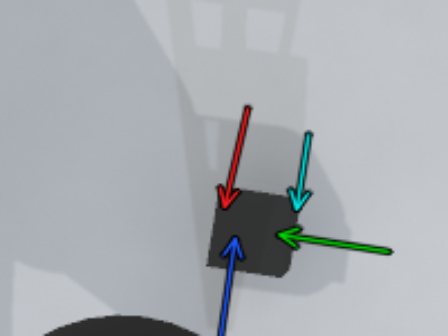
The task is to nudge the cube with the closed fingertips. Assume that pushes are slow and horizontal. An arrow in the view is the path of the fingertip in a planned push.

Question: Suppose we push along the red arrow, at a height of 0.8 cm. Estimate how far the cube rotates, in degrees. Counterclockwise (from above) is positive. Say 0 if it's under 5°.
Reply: 18
